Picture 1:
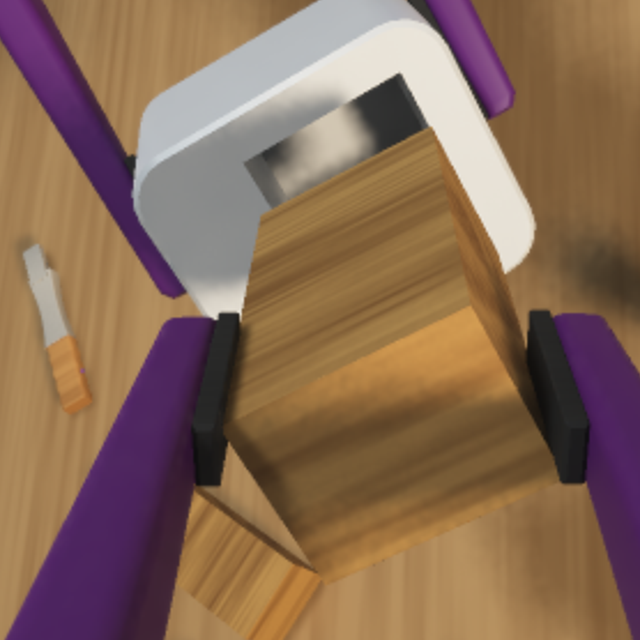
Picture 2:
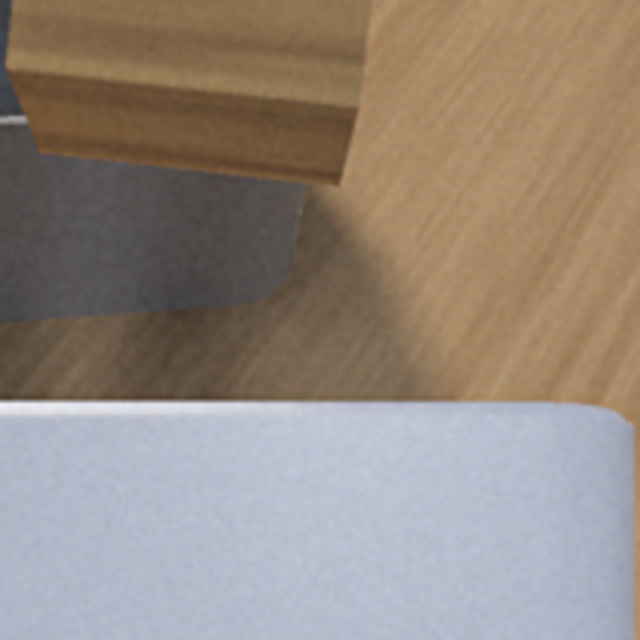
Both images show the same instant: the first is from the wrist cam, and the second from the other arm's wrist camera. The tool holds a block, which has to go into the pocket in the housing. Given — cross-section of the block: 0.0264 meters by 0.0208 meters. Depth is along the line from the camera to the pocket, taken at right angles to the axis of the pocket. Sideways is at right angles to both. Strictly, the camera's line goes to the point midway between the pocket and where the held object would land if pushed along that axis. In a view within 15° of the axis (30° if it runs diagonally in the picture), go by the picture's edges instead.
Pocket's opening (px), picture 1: (355, 177)
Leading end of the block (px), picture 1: (380, 234)
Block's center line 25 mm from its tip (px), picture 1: (385, 306)
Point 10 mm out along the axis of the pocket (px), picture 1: (364, 197)
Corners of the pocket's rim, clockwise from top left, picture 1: (242, 162), (400, 71), (464, 191), (313, 277)
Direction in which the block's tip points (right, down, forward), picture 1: [0.00, -0.43, 0.90]
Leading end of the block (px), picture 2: (186, 132)
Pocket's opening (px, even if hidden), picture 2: (186, 445)
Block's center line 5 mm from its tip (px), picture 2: (193, 70)
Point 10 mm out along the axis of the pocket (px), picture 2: (186, 322)
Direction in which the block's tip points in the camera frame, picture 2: [-0.11, 0.99, 0.05]
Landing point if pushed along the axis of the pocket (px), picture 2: (186, 446)
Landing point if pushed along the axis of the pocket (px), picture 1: (356, 179)
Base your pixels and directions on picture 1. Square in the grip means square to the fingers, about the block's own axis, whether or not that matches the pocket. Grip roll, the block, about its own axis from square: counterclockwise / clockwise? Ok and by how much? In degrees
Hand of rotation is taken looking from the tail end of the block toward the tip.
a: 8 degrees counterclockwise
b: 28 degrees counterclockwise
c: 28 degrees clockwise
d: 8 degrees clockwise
b
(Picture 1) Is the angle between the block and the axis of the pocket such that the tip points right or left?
Right
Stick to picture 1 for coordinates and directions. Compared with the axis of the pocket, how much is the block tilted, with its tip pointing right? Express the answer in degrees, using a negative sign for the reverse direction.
+7
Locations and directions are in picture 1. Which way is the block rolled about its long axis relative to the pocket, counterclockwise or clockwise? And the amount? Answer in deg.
0 degrees
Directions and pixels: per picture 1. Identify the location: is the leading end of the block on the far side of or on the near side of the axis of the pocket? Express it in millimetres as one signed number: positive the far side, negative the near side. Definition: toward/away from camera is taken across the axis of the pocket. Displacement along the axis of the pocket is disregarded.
+0.3
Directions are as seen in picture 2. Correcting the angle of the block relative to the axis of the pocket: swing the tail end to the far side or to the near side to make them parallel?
Far side
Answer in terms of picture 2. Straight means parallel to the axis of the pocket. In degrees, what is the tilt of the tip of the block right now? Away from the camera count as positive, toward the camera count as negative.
+3°
